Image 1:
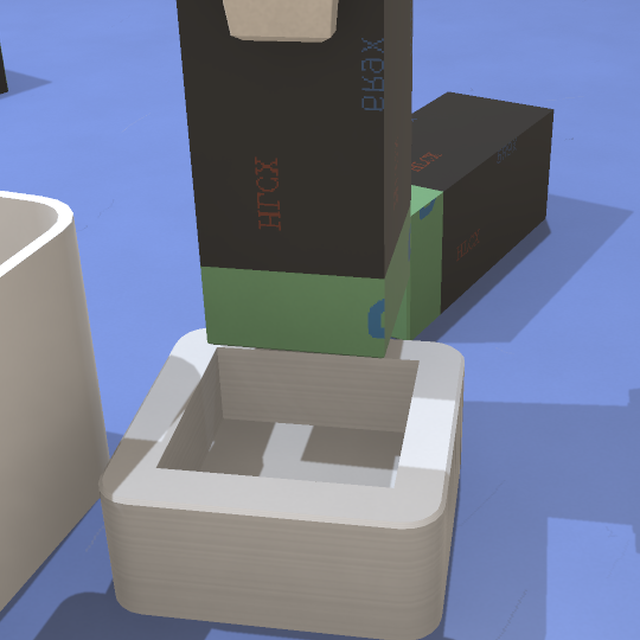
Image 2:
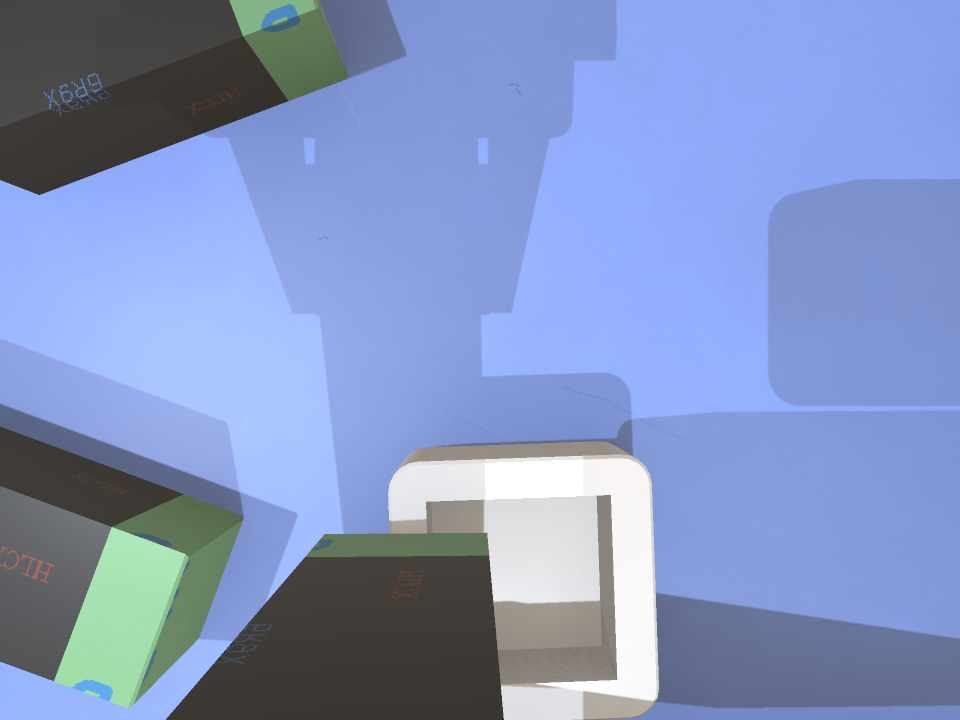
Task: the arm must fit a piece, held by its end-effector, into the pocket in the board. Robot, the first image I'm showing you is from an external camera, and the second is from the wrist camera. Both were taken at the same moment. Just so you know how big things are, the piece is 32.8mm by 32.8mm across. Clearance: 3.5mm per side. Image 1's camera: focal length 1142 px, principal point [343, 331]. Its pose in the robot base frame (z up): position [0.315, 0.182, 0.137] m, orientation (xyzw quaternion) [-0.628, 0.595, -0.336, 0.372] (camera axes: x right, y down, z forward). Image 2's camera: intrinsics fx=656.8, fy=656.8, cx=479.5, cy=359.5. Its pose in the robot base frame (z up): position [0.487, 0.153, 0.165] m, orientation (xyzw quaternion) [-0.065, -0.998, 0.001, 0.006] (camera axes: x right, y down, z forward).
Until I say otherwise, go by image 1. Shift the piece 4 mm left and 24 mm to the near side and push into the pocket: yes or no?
Yes. It's already straight, so go ahead.
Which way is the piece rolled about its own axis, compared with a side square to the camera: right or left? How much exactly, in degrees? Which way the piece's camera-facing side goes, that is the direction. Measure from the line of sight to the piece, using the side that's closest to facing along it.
left, 13°
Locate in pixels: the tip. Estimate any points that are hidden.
[313, 310]
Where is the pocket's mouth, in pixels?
[296, 410]
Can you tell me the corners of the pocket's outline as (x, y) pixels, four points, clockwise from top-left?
[217, 347], [419, 360], [393, 488], [155, 468]
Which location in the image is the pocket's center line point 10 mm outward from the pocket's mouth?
[294, 362]
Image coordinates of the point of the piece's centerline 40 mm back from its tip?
[306, 109]
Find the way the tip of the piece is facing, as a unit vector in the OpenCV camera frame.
[0.02, 0.87, 0.50]
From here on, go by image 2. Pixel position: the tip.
[406, 613]
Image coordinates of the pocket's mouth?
[521, 591]
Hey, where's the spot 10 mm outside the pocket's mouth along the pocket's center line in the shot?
[525, 608]
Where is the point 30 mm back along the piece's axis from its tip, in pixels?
[387, 686]
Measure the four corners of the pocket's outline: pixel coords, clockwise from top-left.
[425, 501], [610, 494], [617, 679], [432, 687]
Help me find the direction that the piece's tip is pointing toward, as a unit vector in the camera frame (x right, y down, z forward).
[-0.01, 0.00, 1.00]
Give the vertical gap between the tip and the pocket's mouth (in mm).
7 mm
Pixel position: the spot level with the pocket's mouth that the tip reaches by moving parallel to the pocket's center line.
[410, 600]
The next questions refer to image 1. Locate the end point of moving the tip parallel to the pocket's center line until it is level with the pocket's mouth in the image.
[315, 342]
